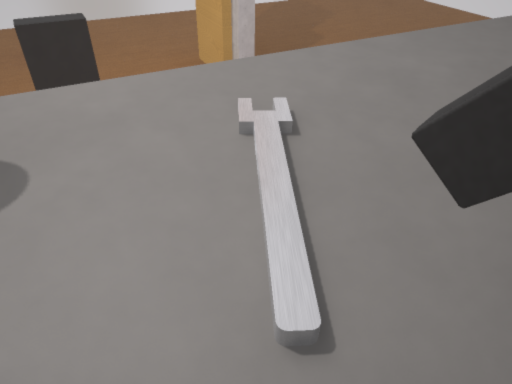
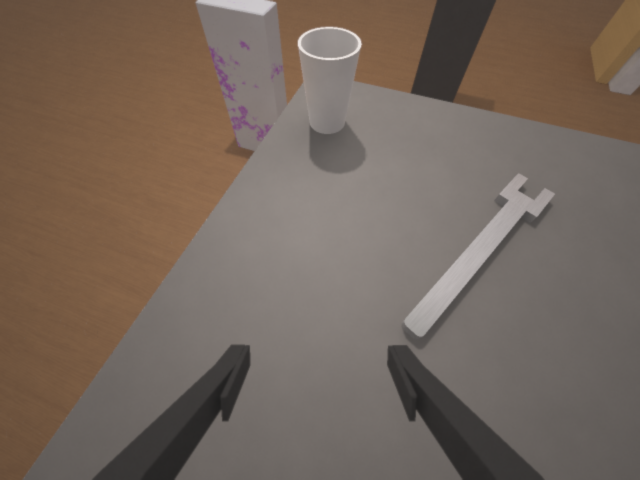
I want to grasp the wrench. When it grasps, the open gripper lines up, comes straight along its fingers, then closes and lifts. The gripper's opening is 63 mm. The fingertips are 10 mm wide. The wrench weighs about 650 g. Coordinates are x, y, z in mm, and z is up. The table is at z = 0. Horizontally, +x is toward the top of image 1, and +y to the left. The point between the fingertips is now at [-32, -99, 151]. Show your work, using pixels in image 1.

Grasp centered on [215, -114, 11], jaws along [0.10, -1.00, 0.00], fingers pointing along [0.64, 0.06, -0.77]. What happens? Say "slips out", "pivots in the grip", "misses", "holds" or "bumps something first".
Open fingertips: [231, 160] and [311, 157]
Their height above the table: 11 mm
Way in: clear.
The fingers overlap it by 7 mm from their tips.
Width at the pads: 21 mm
Once gripped, the pads press on it head-on.
Weight: about 650 g
Center of mass: [272, 170]
The pads can hold that.
Answer: holds
